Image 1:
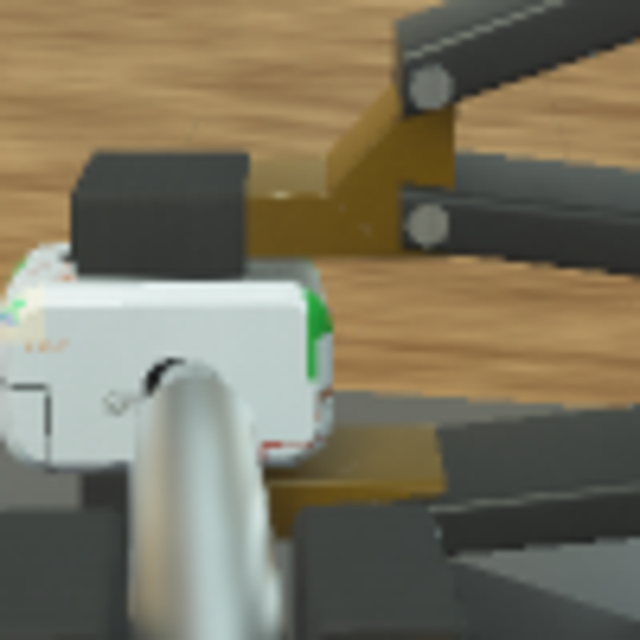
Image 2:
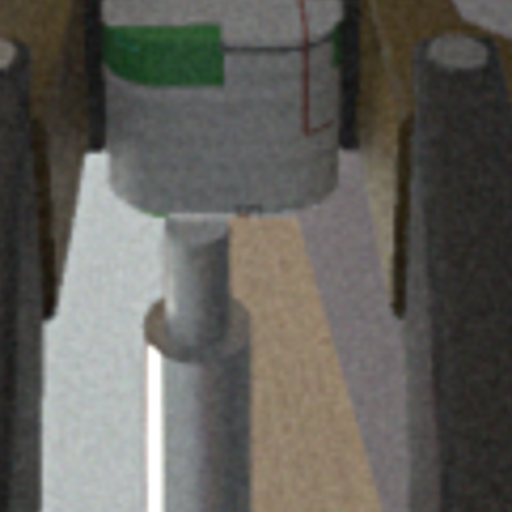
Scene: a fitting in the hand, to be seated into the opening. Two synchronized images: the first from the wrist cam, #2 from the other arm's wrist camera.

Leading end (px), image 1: [191, 391]
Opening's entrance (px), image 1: [176, 390]
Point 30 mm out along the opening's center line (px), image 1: [175, 497]
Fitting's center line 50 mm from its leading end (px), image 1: [205, 609]
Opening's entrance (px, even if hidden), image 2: [229, 125]
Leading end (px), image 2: [196, 224]
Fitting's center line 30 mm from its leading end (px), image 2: [199, 462]
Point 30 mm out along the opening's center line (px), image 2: [231, 366]
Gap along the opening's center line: 10.7 mm
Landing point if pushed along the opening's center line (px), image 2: [194, 134]
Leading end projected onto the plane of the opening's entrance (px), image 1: [190, 358]
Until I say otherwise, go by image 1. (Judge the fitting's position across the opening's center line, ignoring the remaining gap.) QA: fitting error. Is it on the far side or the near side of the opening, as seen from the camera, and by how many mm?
Near side, 3.7 mm
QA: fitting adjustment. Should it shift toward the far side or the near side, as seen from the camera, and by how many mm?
Far side, 3.7 mm
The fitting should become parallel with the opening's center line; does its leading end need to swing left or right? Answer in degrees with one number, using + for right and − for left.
1
